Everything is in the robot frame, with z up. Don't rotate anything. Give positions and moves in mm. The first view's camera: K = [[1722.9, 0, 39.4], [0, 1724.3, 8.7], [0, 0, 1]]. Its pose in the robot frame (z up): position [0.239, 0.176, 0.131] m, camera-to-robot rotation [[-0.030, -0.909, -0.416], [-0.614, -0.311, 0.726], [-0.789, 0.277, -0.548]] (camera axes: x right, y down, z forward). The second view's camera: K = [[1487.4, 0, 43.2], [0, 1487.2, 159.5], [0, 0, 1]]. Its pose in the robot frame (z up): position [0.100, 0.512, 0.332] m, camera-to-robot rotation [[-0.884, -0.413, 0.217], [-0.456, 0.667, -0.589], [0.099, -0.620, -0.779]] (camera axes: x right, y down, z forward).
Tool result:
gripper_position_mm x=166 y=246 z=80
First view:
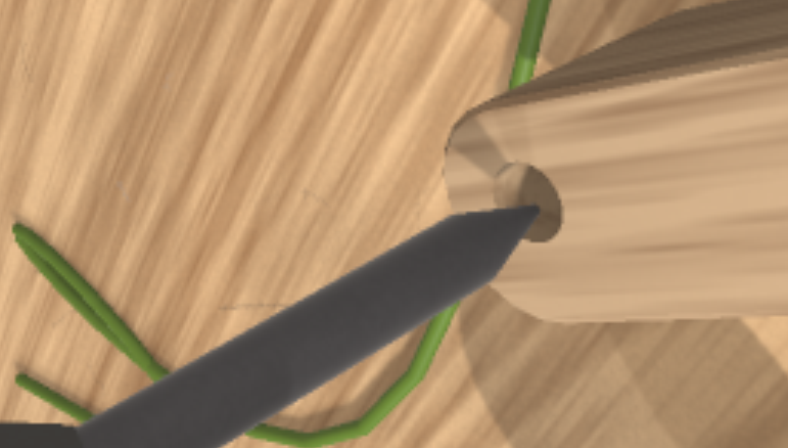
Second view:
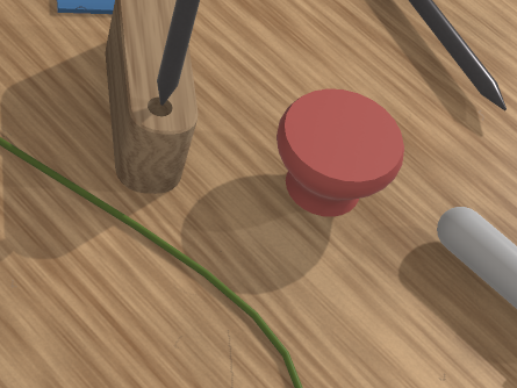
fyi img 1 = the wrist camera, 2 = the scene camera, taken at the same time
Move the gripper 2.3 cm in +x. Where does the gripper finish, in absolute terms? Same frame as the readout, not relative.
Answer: x=189 y=246 z=80
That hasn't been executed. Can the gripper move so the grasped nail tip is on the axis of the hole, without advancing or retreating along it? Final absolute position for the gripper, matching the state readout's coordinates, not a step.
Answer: x=166 y=247 z=80
